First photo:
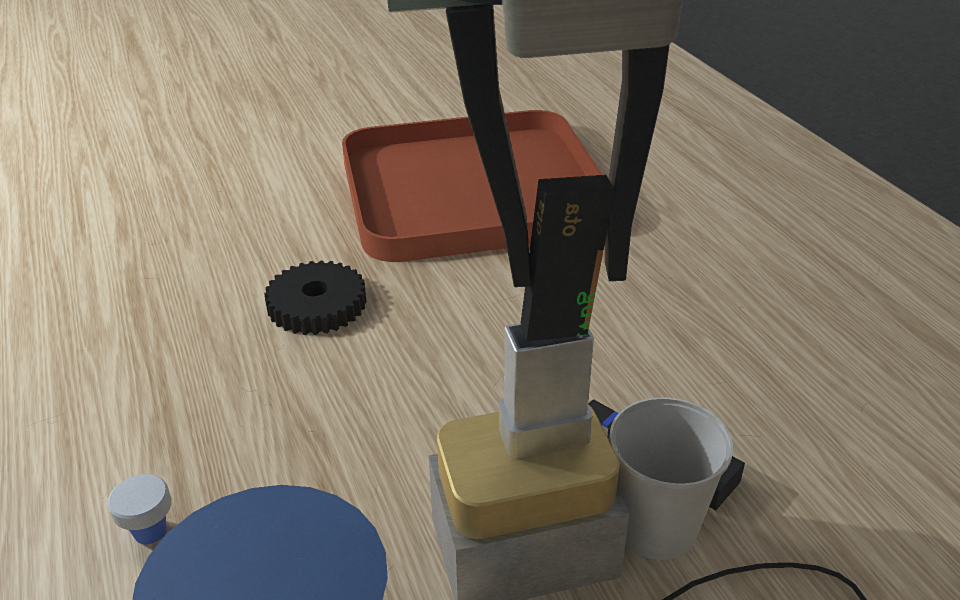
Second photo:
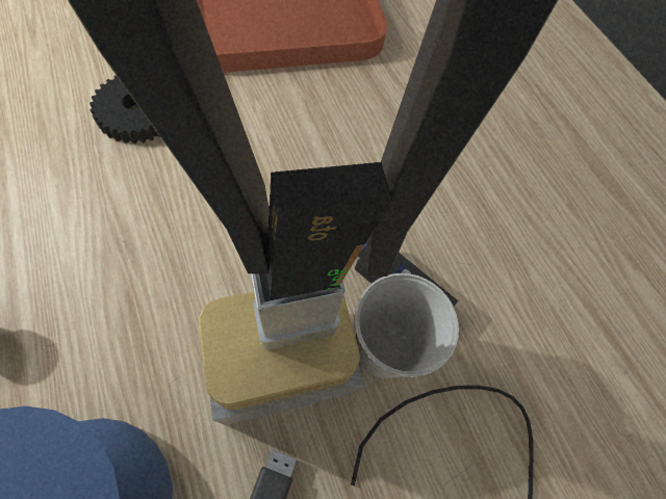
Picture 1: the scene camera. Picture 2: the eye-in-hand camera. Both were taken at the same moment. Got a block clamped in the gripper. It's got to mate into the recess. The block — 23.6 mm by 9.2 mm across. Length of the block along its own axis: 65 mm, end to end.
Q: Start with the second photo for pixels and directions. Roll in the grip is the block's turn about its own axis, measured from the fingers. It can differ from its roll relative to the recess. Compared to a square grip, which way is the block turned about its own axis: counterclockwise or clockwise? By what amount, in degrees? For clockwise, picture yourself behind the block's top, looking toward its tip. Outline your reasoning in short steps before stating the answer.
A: Across its tip, its midline runs from [268, 285] to [335, 275]
Square in the fingers, that would run from [267, 277] to [336, 282]
So it's rolled about 12° counterclockwise
Answer: 12° counterclockwise
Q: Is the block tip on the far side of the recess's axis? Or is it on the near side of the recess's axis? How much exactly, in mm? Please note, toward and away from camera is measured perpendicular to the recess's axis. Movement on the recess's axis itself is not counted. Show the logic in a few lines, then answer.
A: The second photo: tip at [302, 280], recess at [297, 278]
The first photo: tip at [553, 330], recess at [549, 331]
Let g be the gap along the axis, d the offset away from the second photo's camera, and s the offset to the right in the second photo
s ≈ 1.7 mm
In the second photo it looks -0.4 mm out along the axis: 0.36 g + 0.93 d - 0.01 s = -0.4
In the first photo it looks 0.4 mm out along the axis: 0.78 g + 0.63 d + 0.05 s = 0.4
Solving: g = 1.1 mm, d = -0.8 mm
Answer: 0.8 mm to the near side
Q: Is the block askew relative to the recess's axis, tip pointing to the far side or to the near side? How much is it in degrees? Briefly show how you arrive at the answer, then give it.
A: If it were straight, the block would be seen about 21° from end-on
It's seen about 18° from end-on
Its top leans 21 - 18 = 3° to the near side, so its tip points to the far side
Answer: 3° to the far side
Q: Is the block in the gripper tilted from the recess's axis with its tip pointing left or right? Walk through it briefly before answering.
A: Tip at [302, 280]
50 mm back along its center line: [322, 217]
If it were straight, that would be at [307, 205]
The difference has a component of 15.3 px right
At about 4.22 px/mm, that's 15.3 / 4.22 = 3.6 mm
Its top leans asin(3.6 / 50) = 4° that way, so its tip points left
Answer: Left
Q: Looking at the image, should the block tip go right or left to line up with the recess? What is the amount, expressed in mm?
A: 1.7 mm left
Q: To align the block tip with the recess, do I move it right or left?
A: Left
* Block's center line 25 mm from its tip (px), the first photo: [561, 278]
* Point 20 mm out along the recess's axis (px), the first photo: [551, 288]
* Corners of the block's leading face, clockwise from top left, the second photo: [266, 272], [333, 262], [338, 287], [270, 298]
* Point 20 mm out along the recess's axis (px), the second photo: [298, 255]
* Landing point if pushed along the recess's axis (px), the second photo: [302, 281]
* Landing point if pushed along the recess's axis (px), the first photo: [553, 332]
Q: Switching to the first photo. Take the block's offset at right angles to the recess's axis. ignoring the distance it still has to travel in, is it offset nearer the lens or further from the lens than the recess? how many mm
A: nearer the lens, 0.7 mm
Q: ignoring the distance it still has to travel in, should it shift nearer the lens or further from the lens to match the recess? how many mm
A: further from the lens, 0.7 mm
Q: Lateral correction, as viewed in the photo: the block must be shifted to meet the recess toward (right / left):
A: Left
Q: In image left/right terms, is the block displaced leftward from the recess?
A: No
